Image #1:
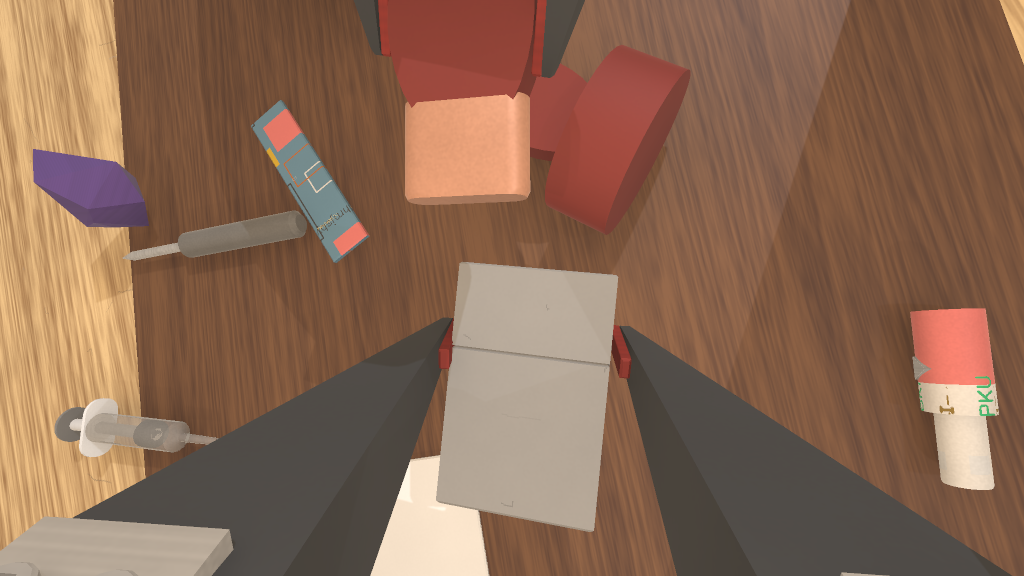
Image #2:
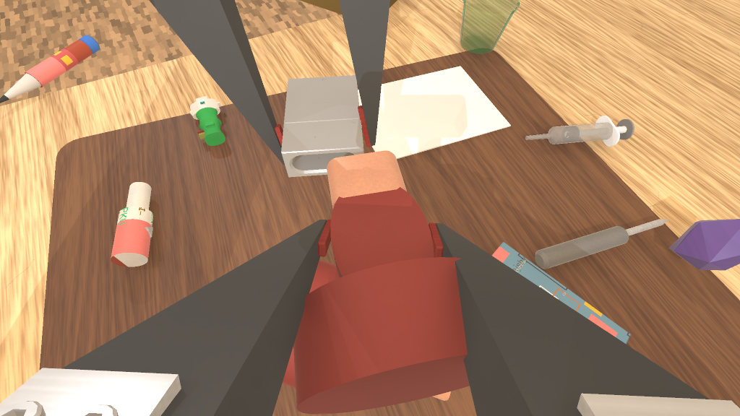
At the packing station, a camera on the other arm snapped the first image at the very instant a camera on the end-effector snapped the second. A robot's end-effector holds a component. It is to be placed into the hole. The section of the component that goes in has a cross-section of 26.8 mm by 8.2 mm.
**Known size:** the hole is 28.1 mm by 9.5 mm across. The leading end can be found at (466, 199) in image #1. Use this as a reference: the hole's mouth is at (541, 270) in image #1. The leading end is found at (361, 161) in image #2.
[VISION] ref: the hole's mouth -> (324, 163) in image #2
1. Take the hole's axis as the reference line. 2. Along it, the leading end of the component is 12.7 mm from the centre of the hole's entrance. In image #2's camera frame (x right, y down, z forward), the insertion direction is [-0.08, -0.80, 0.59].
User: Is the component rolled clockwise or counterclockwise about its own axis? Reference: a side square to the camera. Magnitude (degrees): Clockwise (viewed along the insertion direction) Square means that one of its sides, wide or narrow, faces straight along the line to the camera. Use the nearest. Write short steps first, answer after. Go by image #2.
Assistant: Across its leading end, its midline runs from (328, 166) to (393, 156)
Square to the camera, that would run from (329, 169) to (392, 153)
So it's rolled about 7° clockwise
Answer: 7 deg clockwise
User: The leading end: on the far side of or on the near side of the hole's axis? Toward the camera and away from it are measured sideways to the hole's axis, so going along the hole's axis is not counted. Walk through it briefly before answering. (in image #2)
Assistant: Image #2: leading end at (361, 161), hole at (324, 163)
Image #1: leading end at (466, 199), hole at (541, 270)
Let g be the gap along the axis, d the offset away from image #2's camera, and s the offset to the right in image #2
s ≈ 14.7 mm
In image #2 it looks -0.8 mm out along the axis: 0.72 g + 0.69 d - 0.05 s = -0.8
In image #1 it looks 13.2 mm out along the axis: 1.0 g - 0.05 d - 0.01 s = 13.2
Solving: g = 12.7 mm, d = -13.3 mm
Answer: near side
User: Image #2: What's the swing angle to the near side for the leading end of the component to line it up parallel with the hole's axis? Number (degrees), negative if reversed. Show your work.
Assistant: If it were straight, the component would be seen about 46° from end-on
It's seen about 46° from end-on
Its tail end leans 46 - 46 = 0°
Answer: 0
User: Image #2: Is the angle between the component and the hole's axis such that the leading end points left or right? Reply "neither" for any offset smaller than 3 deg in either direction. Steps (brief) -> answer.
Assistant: Leading end at (361, 161)
50 mm back along its center line: (389, 279)
If it were straight, that would be at (372, 282)
The difference has a component of 16.8 px right
At about 3.33 px/mm, that's 16.8 / 3.33 = 5.0 mm
Its tail end leans asin(5.0 / 50) = 6° that way, so its leading end points left
Answer: left
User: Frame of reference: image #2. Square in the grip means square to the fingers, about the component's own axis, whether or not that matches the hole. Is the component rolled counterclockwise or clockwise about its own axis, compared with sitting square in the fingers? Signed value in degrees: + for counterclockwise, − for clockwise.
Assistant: 1
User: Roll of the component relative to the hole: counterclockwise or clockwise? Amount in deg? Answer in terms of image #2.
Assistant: 0 deg
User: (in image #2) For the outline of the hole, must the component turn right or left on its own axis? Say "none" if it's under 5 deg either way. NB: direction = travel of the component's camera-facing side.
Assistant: none
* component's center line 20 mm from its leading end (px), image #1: (466, 104)
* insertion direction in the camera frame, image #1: [-0.10, 1.00, -0.01]
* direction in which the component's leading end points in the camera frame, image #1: [0.00, 1.00, -0.03]
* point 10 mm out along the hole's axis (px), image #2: (324, 180)
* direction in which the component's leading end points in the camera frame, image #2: [-0.18, -0.78, 0.59]
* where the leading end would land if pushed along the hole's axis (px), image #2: (358, 138)
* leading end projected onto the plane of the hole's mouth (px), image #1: (460, 260)
